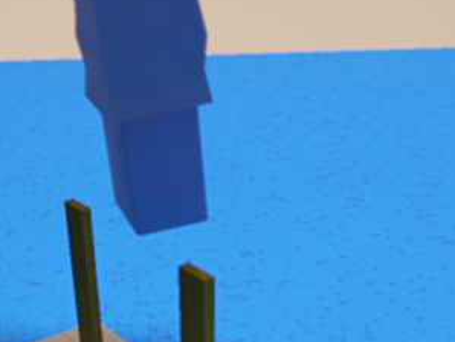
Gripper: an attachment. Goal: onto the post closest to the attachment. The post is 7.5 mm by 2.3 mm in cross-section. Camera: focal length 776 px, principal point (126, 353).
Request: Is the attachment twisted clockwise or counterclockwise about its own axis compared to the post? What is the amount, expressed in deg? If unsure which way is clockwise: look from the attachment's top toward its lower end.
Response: 19° clockwise

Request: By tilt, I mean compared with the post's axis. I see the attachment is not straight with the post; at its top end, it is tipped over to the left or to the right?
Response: It is tipped to the left.

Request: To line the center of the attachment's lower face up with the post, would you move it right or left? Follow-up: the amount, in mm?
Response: 5.8 mm right

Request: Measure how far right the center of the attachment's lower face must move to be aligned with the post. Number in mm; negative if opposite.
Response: 5.8

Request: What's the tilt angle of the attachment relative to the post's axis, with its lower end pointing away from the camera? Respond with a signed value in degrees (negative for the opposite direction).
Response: 0

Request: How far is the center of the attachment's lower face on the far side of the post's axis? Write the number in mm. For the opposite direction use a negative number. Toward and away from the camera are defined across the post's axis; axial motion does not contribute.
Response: 3.3

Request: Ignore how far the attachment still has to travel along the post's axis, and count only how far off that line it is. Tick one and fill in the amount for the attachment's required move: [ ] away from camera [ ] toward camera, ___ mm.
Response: Toward camera, 3.3 mm

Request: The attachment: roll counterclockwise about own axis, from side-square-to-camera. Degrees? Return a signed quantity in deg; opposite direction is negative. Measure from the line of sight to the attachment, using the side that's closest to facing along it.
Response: 13

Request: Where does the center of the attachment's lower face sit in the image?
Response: (159, 211)

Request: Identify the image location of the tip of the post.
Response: (195, 271)

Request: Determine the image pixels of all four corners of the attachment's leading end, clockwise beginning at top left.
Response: (114, 202), (179, 187), (210, 221), (137, 237)

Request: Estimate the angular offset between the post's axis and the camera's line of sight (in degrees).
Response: 64

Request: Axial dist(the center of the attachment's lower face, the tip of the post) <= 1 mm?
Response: no

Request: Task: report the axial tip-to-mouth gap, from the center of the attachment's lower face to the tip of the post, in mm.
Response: 9.8

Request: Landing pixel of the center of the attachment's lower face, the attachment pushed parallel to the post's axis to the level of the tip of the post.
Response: (162, 263)

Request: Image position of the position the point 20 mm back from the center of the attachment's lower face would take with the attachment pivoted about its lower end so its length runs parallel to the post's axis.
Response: (154, 89)
